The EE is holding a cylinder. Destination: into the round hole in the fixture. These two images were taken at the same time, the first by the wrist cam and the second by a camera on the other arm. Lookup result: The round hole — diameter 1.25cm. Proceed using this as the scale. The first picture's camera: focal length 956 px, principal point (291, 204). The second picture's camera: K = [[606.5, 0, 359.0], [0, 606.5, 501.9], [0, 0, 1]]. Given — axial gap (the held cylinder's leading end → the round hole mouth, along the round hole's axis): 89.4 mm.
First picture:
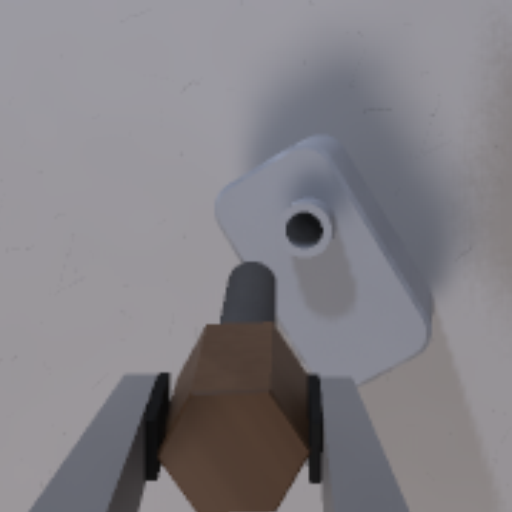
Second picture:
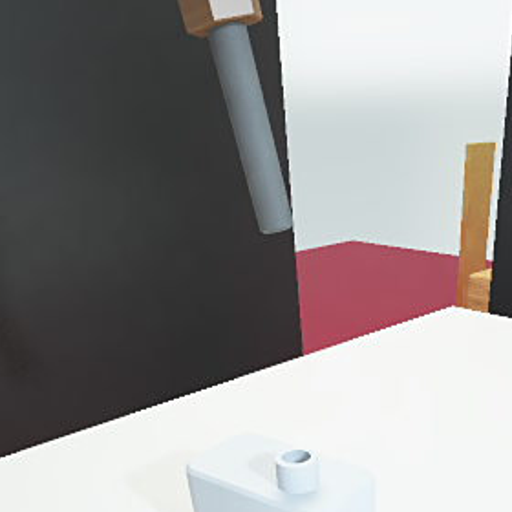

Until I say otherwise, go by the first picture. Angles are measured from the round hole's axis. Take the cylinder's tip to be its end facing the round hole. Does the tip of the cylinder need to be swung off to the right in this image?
Yes.
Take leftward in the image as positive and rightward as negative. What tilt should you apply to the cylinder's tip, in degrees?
-9°
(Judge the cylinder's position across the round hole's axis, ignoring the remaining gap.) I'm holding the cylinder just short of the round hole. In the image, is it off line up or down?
up
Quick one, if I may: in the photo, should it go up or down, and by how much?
Down, 2.1 mm
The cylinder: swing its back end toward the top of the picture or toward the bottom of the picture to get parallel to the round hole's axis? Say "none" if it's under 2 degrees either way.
Up
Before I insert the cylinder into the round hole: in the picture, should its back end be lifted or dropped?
Lifted
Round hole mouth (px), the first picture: (304, 230)
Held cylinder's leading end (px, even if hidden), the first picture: (252, 283)
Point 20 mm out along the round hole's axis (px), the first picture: (295, 241)
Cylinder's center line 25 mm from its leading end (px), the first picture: (248, 317)
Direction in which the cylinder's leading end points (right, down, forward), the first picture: [-0.01, -0.22, 0.98]
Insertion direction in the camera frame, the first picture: [0.15, -0.14, 0.98]
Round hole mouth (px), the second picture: (296, 456)
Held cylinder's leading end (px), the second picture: (277, 230)
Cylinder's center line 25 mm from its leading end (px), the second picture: (256, 148)
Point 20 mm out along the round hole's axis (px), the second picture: (292, 413)
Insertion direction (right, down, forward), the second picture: [0.02, 0.84, 0.54]
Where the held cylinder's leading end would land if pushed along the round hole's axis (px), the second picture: (297, 458)
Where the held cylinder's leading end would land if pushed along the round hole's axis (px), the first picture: (304, 224)
